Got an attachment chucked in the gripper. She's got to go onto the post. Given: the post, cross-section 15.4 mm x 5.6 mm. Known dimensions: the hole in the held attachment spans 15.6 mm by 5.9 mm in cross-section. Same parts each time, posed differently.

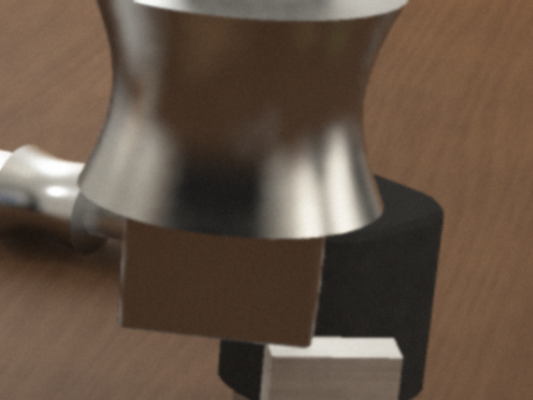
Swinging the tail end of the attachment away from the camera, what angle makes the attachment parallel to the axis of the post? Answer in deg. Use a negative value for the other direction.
3.8
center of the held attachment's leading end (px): x=219, y=315
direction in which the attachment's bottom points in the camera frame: [-0.03, 0.86, 0.50]

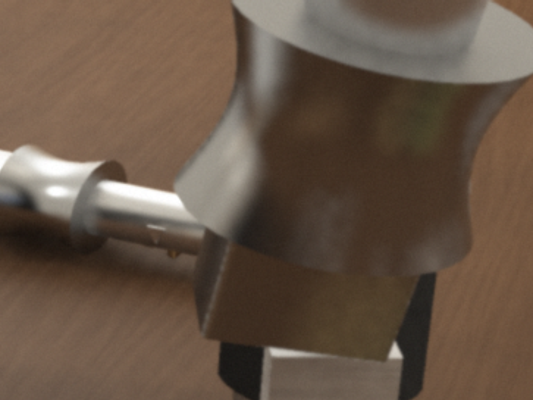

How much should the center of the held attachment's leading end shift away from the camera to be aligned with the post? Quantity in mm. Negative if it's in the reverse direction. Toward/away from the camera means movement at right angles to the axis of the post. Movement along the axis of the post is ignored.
1

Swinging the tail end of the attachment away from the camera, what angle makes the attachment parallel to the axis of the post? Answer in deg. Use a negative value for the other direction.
12.1
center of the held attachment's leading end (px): x=287, y=319
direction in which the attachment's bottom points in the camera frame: [-0.20, 0.75, 0.63]

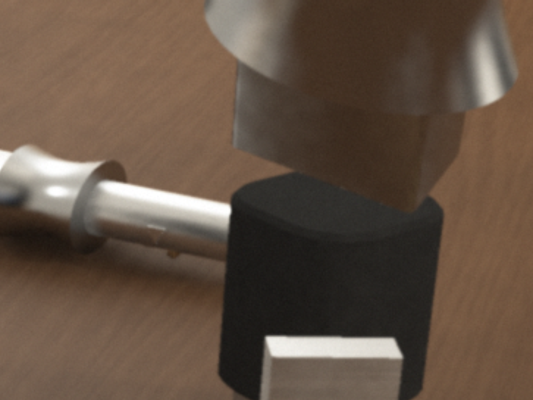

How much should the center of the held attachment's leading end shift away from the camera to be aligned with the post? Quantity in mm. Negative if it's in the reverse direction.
3

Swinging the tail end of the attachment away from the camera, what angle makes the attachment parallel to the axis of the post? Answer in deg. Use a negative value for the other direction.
20.7
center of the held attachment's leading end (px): x=344, y=150
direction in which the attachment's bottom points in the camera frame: [0.01, 0.68, 0.73]

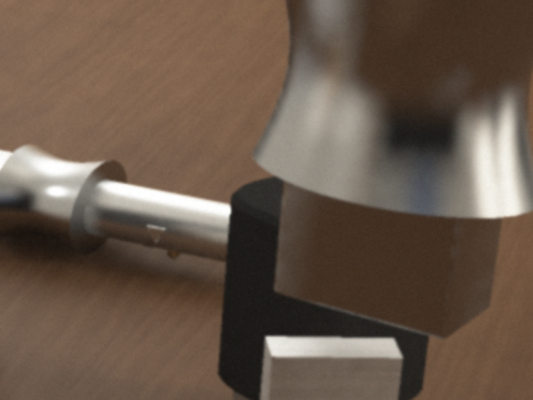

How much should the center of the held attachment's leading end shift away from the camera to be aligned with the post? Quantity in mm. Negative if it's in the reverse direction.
-1

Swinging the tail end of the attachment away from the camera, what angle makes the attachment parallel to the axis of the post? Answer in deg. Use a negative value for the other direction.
0.1
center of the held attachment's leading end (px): x=381, y=299
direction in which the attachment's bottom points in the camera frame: [-0.03, 0.90, 0.44]

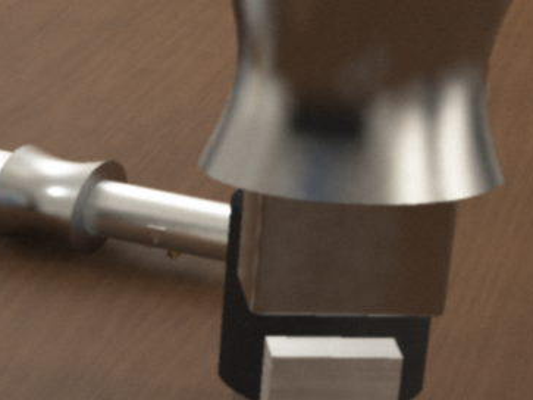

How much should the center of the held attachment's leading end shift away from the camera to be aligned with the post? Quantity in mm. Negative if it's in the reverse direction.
0

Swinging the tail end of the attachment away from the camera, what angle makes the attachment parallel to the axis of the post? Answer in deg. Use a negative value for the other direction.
0.0
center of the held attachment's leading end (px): x=338, y=295
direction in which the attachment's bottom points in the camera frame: [-0.03, 0.90, 0.44]
